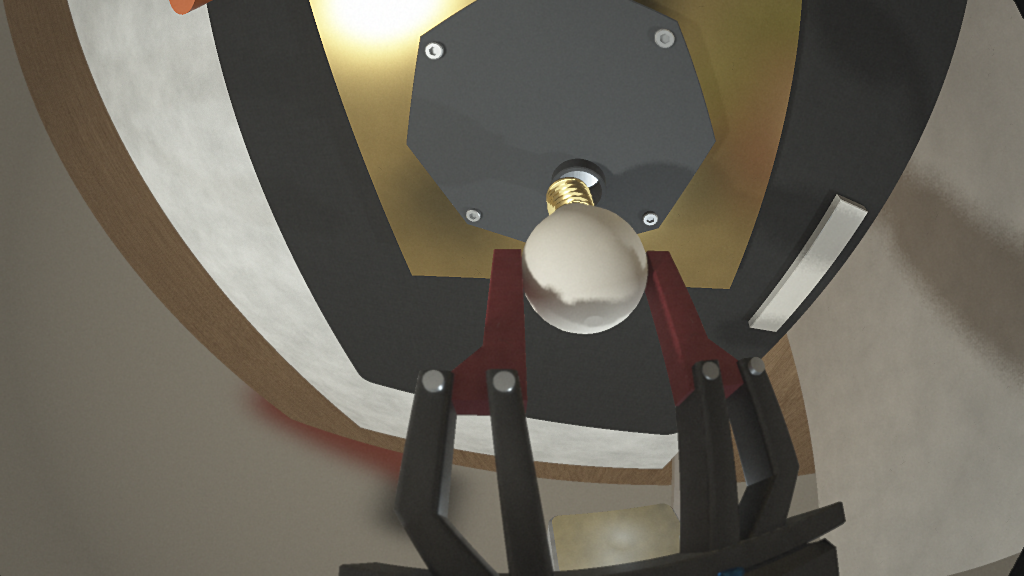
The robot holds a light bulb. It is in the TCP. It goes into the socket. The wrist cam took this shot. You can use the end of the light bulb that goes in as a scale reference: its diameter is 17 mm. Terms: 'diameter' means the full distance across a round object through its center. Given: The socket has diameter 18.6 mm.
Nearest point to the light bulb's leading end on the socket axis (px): (578, 195)
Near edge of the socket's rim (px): (579, 171)
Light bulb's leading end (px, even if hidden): (567, 194)
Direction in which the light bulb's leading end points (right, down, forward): [0.00, -0.76, 0.65]
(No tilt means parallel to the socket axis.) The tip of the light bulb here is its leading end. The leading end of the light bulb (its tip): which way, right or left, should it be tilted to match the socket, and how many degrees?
Right, 11°
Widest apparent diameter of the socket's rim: 48 px
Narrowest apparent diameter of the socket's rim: 40 px
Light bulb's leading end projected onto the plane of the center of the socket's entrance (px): (568, 190)
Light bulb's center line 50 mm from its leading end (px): (589, 297)
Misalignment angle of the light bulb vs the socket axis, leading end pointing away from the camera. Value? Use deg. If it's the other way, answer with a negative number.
-2
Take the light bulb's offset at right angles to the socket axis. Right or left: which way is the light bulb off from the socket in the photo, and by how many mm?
Left, 4 mm
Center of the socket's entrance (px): (578, 191)
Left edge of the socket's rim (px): (554, 189)
